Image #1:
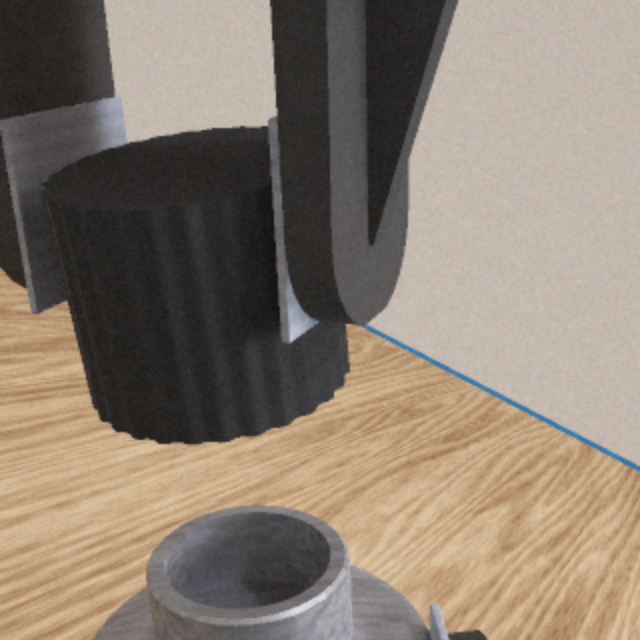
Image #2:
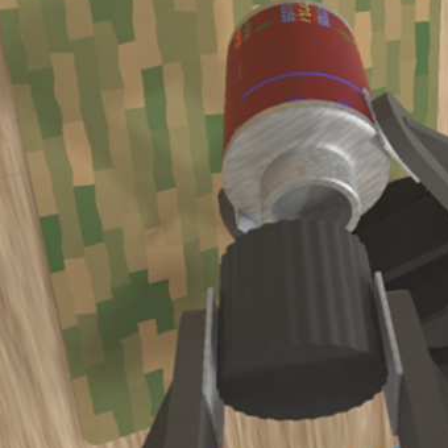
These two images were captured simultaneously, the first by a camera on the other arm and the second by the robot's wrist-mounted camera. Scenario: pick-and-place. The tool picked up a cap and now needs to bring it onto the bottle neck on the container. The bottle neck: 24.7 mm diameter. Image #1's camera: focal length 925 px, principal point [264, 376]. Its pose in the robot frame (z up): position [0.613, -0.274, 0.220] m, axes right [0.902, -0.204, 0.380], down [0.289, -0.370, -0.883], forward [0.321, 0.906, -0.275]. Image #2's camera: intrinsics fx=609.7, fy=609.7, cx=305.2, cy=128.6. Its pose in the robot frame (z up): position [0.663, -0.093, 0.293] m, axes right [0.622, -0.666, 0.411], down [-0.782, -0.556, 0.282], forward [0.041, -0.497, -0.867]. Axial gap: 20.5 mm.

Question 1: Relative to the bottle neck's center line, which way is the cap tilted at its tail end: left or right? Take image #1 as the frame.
left
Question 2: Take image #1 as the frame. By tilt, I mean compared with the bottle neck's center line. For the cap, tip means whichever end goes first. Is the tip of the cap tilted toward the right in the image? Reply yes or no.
yes
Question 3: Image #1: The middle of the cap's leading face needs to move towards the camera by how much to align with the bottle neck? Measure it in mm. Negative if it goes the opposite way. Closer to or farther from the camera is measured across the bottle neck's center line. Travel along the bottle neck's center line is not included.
+8
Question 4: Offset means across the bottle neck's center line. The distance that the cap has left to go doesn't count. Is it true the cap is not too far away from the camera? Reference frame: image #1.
No
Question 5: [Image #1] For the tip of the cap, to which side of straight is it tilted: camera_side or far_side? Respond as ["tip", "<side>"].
["tip", "far_side"]
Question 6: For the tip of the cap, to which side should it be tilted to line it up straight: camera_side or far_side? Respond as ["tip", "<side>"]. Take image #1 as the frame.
["tip", "camera_side"]
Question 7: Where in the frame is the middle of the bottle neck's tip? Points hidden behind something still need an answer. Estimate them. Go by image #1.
[247, 556]
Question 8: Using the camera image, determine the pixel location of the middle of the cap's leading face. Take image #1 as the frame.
[220, 375]
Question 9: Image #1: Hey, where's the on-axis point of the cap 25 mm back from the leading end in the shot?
[186, 172]
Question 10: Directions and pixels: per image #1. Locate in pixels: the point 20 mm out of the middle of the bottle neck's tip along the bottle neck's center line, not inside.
[232, 407]
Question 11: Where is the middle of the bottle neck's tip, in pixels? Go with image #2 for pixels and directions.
[311, 215]
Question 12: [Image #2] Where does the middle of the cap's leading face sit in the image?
[293, 264]
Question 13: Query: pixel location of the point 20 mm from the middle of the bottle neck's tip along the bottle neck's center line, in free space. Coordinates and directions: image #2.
[319, 280]
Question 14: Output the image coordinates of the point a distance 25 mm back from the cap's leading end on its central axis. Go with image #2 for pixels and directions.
[302, 380]
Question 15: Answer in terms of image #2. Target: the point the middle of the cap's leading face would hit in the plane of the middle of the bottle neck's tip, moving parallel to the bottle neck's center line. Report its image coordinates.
[288, 197]
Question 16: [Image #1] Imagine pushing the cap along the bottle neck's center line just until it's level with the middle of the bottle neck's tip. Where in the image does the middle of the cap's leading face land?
[235, 520]
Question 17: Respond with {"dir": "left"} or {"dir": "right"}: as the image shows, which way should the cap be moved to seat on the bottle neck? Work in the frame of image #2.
{"dir": "right"}
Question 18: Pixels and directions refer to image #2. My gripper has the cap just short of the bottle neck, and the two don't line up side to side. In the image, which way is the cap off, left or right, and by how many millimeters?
Left, 5 mm
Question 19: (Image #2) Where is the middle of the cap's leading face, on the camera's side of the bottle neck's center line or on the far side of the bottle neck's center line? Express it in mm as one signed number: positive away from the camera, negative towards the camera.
-7
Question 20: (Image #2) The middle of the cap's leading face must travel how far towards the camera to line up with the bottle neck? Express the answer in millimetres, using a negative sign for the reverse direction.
-7
